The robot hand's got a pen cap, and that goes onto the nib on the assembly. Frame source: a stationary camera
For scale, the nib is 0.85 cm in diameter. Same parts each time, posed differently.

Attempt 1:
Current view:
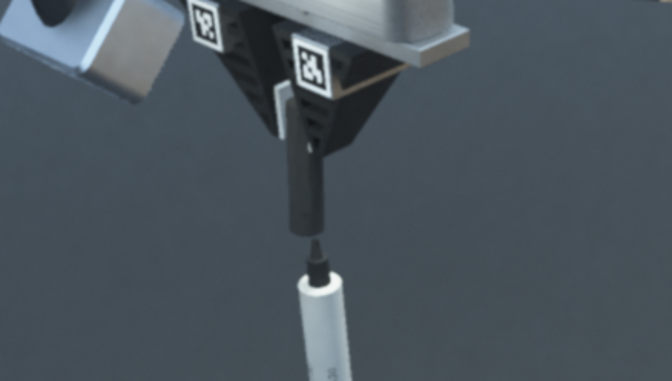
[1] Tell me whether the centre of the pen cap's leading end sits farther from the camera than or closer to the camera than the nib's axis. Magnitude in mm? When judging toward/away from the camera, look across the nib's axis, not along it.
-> Farther, 0.8 mm

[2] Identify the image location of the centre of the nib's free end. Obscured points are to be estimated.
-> [315, 240]

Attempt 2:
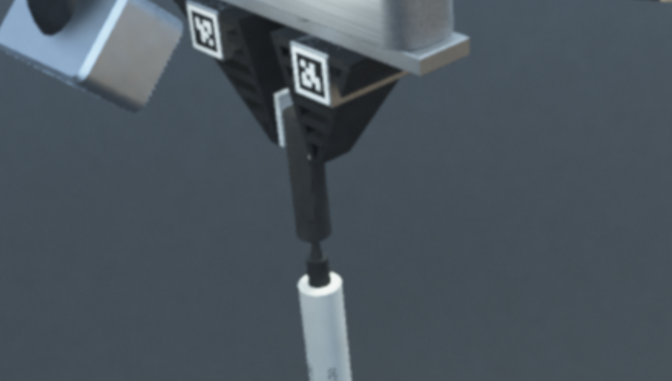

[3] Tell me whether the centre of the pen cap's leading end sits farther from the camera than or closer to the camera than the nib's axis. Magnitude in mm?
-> 0.0 mm

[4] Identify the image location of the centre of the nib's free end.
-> [315, 240]

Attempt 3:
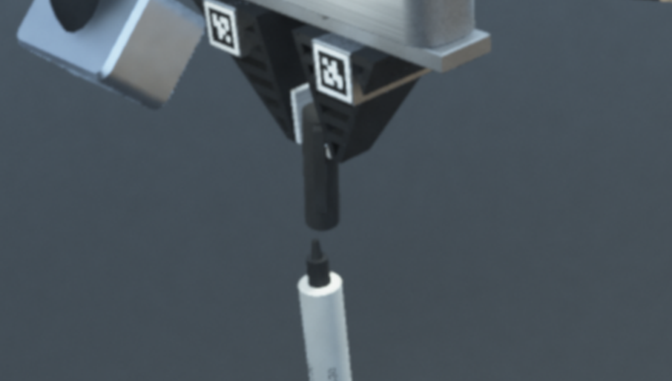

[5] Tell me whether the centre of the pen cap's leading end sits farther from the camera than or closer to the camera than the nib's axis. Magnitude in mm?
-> Farther, 6.3 mm

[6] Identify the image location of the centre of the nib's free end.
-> [315, 240]

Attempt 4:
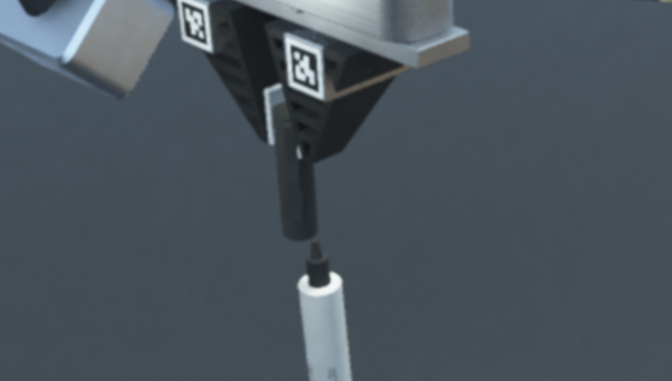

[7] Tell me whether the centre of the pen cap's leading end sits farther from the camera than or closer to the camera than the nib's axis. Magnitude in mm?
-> Closer, 7.6 mm

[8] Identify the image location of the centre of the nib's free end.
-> [315, 240]

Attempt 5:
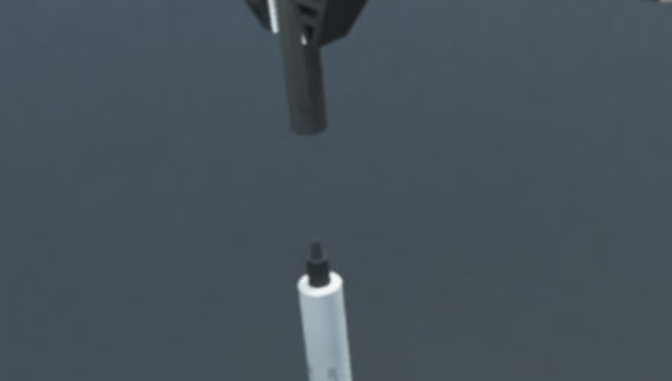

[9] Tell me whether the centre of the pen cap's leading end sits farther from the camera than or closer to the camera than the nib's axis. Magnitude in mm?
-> Closer, 1.1 mm

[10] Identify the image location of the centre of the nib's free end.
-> [315, 240]

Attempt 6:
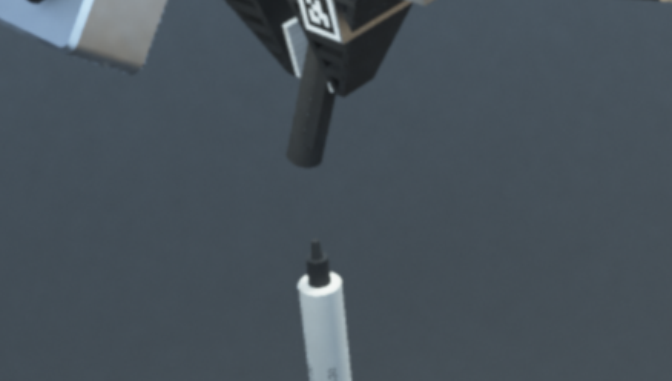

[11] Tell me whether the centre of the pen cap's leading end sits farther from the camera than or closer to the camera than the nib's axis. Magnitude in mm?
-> Farther, 2.7 mm

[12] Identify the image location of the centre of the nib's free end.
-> [315, 240]

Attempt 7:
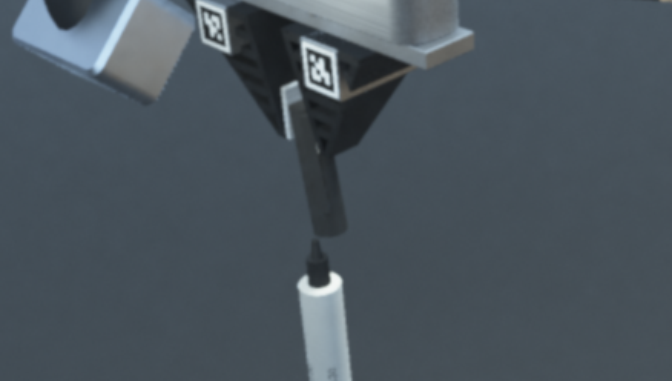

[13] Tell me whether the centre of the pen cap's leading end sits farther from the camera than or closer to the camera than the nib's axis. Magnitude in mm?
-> Farther, 3.8 mm

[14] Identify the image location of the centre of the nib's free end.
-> [315, 240]

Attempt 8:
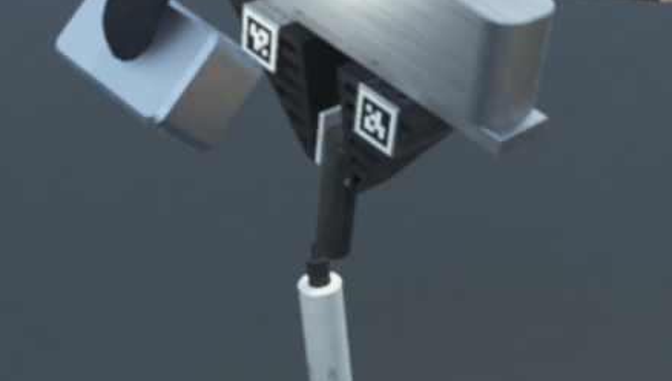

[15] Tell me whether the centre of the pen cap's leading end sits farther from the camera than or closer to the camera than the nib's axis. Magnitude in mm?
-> Closer, 11.7 mm

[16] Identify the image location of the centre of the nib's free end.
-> [315, 240]
